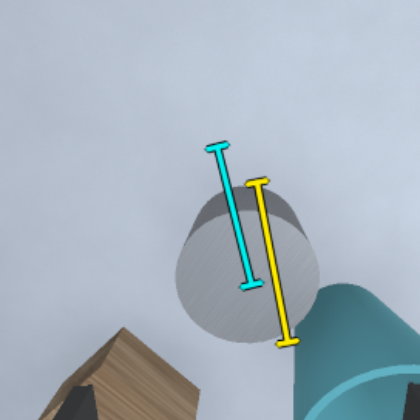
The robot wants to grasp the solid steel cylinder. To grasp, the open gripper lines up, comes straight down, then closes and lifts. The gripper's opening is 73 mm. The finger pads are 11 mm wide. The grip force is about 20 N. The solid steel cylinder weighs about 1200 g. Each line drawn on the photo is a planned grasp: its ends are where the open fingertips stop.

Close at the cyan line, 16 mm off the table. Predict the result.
A finger hits the solid steel cylinder on the way in.
